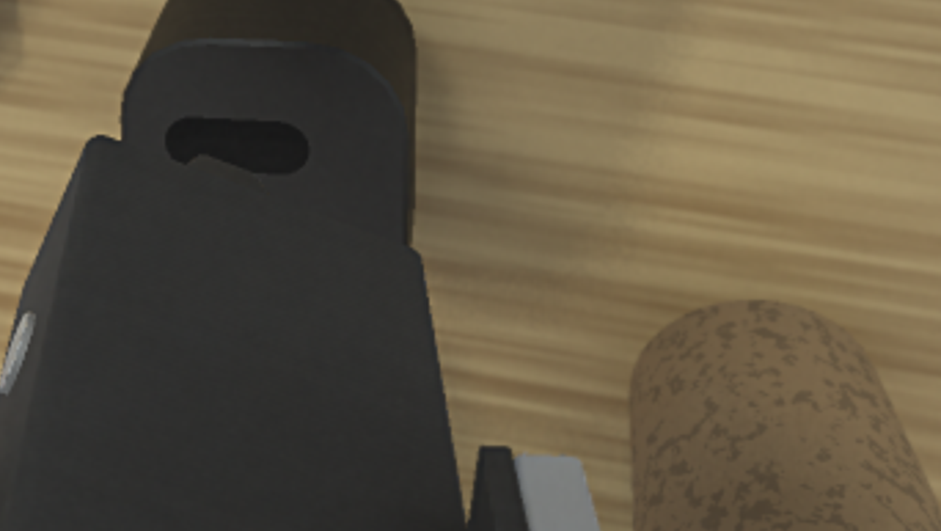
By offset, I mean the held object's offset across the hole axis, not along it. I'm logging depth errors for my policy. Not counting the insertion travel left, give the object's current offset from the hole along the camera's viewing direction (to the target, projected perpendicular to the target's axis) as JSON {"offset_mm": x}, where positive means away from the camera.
{"offset_mm": -4.5}
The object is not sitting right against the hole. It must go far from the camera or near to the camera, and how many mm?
Far from the camera, by 4.5 mm.
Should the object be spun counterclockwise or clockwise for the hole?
Counterclockwise
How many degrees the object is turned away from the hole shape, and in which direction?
25° clockwise
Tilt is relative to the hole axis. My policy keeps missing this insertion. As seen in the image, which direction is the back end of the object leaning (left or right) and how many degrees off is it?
Right, 8 degrees
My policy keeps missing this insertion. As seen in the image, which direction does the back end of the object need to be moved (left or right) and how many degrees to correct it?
Left, 8 degrees
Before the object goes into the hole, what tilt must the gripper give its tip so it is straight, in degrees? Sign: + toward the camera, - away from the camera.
+3°
